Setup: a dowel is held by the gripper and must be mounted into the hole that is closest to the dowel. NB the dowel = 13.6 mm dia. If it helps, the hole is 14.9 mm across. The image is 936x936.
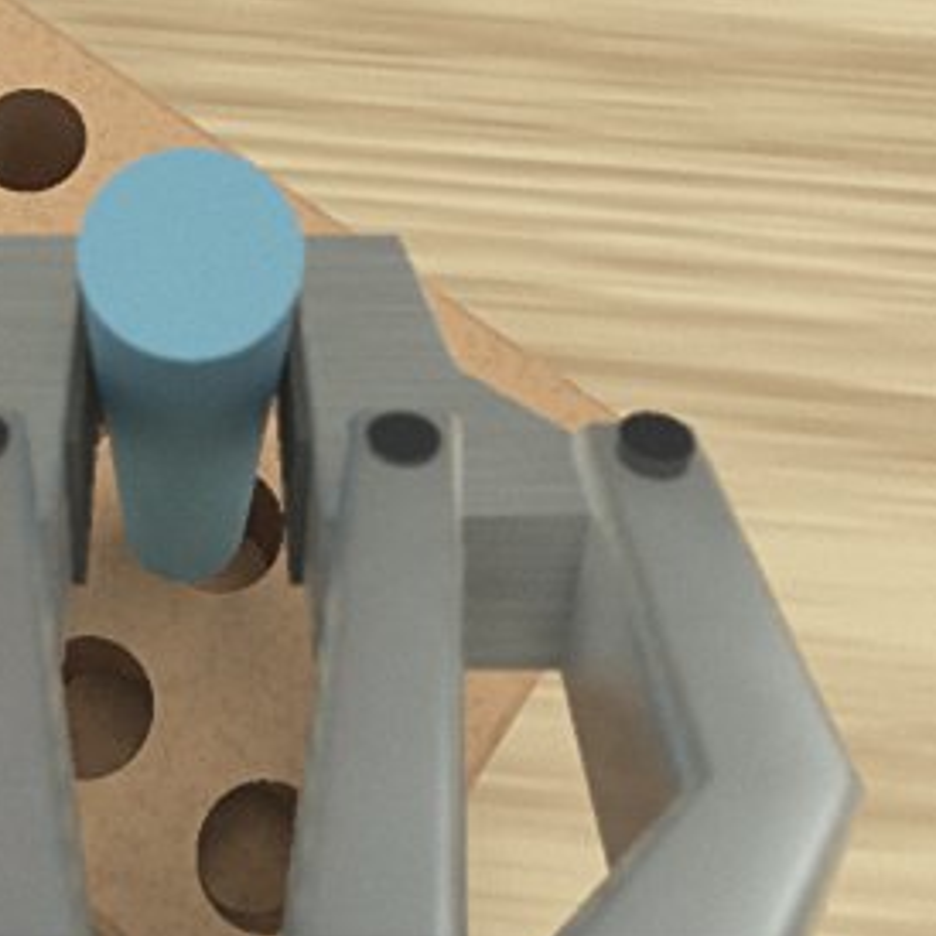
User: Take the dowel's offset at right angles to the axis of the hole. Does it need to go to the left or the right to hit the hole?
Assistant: right
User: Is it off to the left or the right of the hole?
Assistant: left
